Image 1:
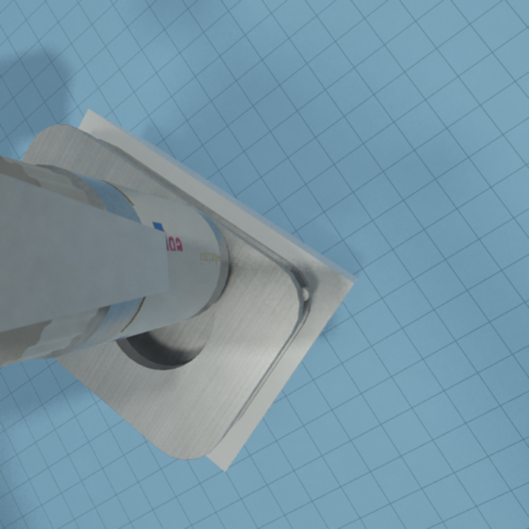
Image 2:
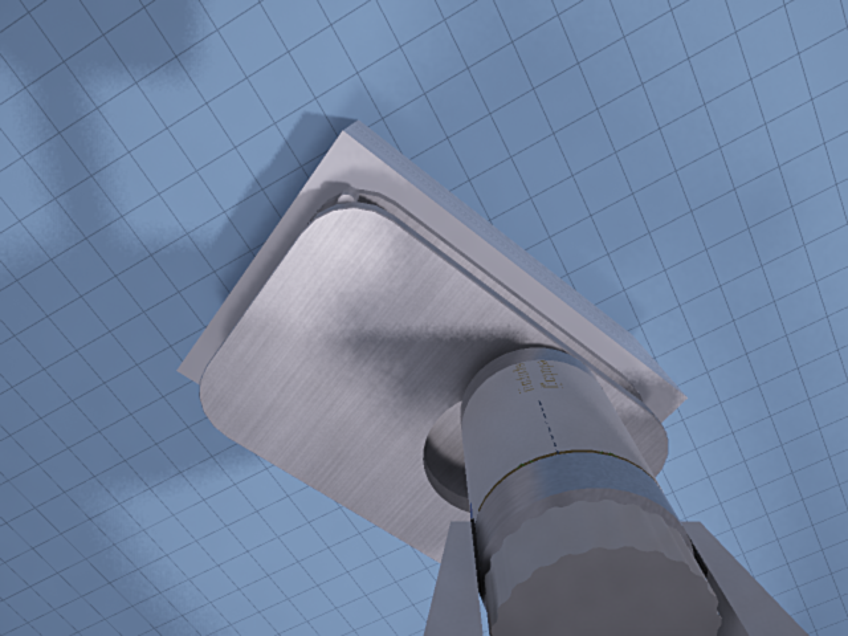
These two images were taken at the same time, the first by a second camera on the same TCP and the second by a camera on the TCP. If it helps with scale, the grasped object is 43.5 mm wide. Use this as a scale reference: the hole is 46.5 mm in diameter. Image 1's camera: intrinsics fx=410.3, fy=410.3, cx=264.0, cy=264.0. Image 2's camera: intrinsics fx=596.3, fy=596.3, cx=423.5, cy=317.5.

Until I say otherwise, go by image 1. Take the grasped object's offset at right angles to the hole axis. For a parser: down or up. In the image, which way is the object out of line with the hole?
up
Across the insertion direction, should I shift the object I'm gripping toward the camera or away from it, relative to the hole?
I should shift it away from the camera.
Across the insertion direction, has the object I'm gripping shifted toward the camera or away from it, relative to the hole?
It has shifted toward the camera.
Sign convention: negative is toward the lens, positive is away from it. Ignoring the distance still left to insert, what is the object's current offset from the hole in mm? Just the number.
-10.4
